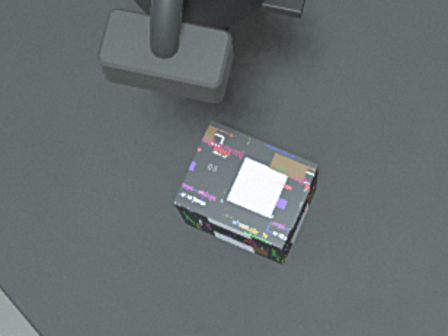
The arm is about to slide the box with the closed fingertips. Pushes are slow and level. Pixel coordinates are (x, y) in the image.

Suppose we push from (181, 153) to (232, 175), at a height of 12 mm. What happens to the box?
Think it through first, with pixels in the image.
In the image, it goes mostly right.
The center of mass is at (249, 195). Projected to the push's height, it's at (250, 203).
The push's line passes above the center of mass.
Pushing right, above the center of mass, turns it clockwise.
Answer: It slides, and turns clockwise by about 20° (seen from above).
